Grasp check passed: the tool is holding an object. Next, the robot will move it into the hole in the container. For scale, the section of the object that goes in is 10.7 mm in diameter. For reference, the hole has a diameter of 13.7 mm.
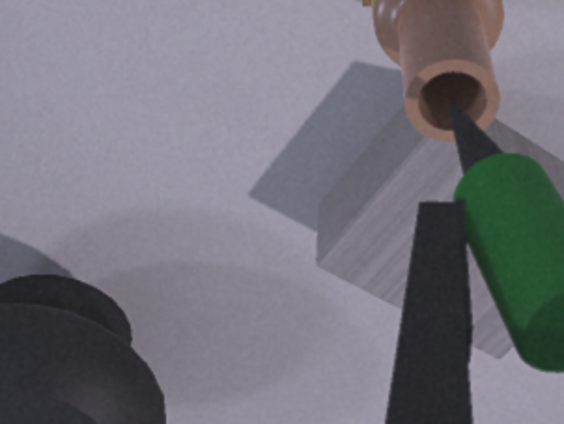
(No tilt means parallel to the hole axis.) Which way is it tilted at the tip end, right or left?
left

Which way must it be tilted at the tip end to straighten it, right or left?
right

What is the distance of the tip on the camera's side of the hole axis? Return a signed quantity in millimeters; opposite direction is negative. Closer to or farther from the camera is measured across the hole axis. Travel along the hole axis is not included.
0

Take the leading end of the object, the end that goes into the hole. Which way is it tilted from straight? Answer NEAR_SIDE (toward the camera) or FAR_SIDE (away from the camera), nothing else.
FAR_SIDE
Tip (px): (453, 107)
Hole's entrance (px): (452, 101)
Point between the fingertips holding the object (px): (527, 215)
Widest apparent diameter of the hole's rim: 69 px
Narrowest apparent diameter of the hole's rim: 59 px
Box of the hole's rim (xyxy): [418, 71, 486, 130]
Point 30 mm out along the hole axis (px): (467, 192)
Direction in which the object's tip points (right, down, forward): [-0.23, -0.51, 0.83]
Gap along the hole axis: 2 mm
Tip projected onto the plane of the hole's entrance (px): (452, 101)
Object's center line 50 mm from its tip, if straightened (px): (481, 277)
